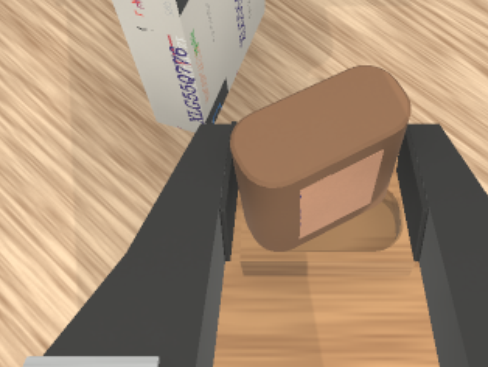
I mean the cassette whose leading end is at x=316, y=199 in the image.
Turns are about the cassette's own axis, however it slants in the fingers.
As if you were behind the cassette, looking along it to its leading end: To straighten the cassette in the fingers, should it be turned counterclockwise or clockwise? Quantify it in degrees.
clockwise, 28°
